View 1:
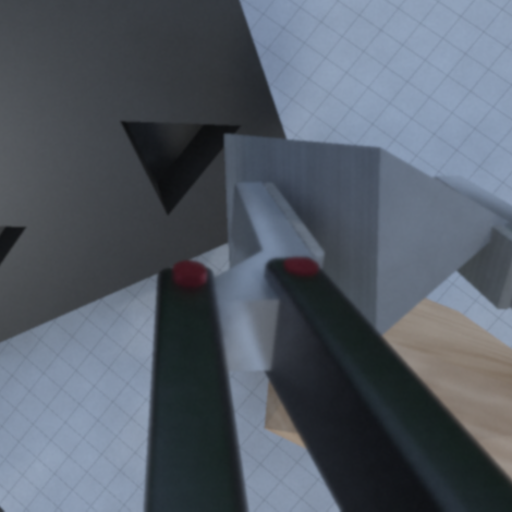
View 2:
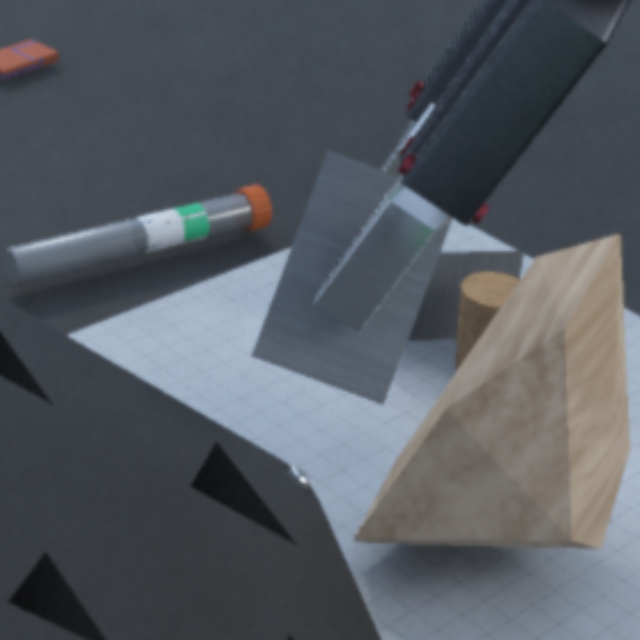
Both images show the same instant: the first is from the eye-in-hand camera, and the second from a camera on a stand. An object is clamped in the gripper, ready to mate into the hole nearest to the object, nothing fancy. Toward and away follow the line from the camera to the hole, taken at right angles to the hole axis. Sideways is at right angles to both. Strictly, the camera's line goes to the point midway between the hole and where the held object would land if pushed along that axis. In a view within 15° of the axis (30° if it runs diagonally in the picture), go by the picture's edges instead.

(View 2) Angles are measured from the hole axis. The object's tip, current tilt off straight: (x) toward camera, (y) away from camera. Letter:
x
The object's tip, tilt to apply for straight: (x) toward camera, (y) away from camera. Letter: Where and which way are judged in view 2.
y
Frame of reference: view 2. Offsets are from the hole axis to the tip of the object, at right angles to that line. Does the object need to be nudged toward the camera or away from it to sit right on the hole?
Toward it
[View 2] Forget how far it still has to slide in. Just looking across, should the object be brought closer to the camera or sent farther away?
closer
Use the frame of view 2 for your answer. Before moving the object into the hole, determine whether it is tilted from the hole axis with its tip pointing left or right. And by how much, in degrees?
Right, 22°
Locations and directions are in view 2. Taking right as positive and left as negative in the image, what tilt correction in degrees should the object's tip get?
-22°
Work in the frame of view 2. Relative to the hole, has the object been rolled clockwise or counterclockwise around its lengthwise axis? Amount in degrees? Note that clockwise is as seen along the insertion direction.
Clockwise, 25°
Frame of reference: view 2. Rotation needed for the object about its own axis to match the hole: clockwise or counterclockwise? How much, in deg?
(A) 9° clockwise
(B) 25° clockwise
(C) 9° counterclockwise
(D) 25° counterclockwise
D
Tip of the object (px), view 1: [261, 197]
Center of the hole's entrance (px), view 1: [176, 156]
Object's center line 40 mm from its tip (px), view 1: [391, 230]
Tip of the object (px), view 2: [314, 376]
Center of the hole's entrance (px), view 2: [235, 490]
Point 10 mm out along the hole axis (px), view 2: [265, 457]
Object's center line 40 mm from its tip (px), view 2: [378, 204]
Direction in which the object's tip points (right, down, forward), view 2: [-0.35, 0.94, -0.01]
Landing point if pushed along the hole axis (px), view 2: [236, 461]
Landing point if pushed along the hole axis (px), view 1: [231, 148]
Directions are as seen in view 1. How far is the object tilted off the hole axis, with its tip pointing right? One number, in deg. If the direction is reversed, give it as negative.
-21
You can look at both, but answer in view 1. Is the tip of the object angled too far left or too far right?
Too far left
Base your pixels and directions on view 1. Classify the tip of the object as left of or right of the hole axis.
Right
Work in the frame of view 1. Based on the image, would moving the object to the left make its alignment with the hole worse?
No
